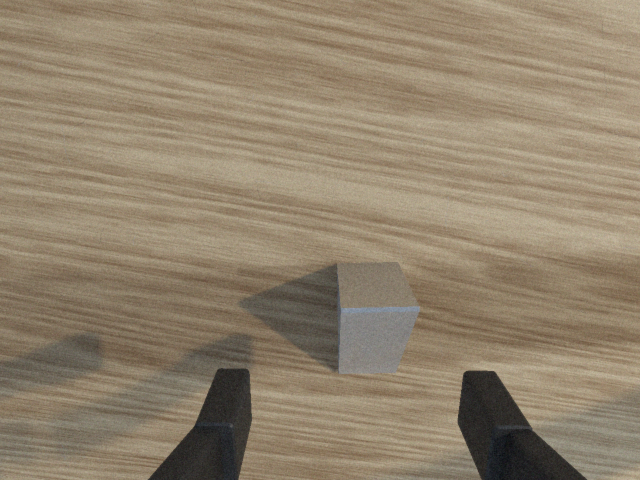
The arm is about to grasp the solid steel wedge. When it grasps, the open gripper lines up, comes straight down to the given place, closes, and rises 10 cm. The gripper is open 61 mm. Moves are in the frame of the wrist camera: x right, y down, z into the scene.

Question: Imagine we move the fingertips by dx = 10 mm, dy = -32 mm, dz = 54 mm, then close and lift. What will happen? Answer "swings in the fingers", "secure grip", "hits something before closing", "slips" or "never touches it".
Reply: secure grip
